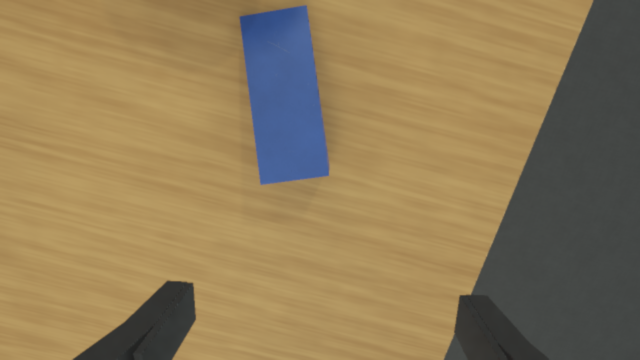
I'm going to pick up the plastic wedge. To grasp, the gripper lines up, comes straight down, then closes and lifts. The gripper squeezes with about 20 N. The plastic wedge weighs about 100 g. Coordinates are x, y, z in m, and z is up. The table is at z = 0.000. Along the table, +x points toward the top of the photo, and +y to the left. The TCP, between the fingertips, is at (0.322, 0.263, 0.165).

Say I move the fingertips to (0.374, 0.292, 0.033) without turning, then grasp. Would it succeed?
No.

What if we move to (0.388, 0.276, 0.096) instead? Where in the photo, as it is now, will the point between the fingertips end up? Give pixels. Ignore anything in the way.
(302, 107)

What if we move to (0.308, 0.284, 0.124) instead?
(283, 279)
